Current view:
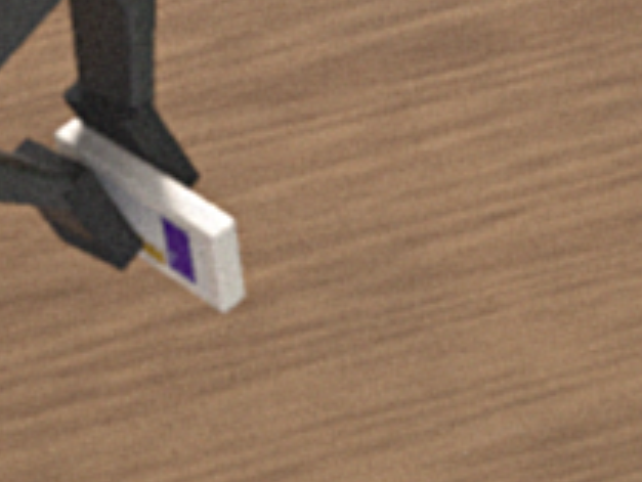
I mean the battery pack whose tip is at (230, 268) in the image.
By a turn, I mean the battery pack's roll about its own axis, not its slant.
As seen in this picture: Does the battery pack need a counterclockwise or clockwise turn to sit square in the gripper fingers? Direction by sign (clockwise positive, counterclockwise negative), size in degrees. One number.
-15
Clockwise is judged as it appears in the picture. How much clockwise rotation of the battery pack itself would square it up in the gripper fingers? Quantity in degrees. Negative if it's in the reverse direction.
-15
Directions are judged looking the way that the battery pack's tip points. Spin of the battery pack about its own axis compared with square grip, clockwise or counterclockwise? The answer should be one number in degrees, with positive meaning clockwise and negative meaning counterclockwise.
-15
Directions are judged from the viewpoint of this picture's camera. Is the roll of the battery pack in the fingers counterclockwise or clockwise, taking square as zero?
clockwise
